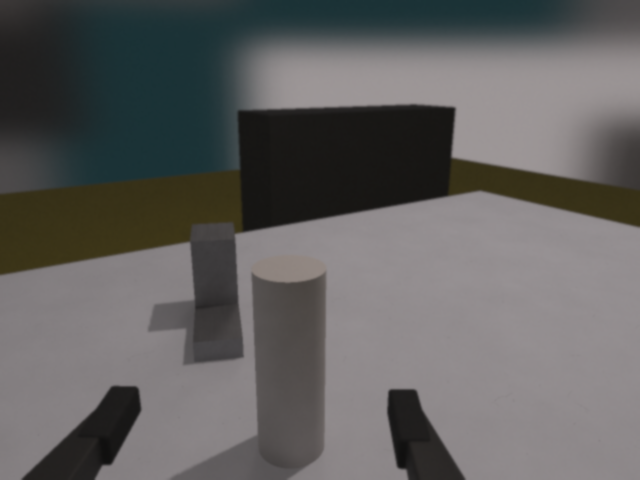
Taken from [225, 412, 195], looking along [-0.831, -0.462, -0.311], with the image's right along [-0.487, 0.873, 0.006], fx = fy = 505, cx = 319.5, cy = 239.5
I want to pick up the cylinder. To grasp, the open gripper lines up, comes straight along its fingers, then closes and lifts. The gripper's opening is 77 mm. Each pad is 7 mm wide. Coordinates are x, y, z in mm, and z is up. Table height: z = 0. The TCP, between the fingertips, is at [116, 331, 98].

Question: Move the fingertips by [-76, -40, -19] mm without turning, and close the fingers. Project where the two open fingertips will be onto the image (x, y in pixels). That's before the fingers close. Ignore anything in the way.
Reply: [209, 324] and [367, 326]

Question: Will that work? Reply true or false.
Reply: false

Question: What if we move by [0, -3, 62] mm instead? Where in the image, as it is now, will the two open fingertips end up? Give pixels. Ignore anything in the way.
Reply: [109, 205] and [386, 207]

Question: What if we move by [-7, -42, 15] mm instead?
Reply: [69, 317] and [286, 319]

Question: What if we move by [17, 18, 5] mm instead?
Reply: [135, 439] and [426, 442]
